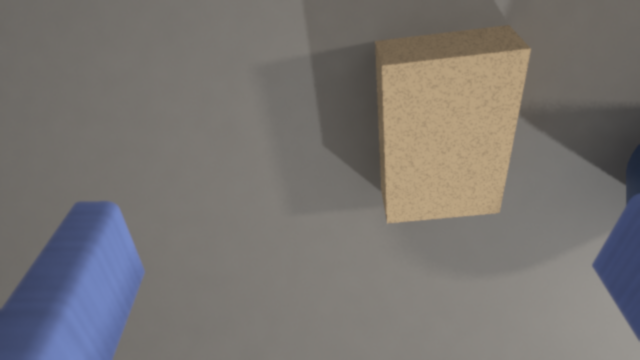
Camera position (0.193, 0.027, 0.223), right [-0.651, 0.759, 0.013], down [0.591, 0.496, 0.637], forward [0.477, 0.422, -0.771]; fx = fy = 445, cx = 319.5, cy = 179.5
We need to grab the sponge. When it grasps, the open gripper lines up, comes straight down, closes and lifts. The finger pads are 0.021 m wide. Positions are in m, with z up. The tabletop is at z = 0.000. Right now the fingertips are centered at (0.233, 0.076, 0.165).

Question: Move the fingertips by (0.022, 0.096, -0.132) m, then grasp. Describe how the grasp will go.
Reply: The fingers miss it, and close on air.

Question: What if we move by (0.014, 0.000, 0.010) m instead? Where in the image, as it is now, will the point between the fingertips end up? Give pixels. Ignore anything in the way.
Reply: (323, 316)

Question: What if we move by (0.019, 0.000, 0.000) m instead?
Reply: (307, 285)

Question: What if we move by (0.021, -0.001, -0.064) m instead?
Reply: (304, 123)

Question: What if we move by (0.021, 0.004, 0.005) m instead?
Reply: (315, 318)
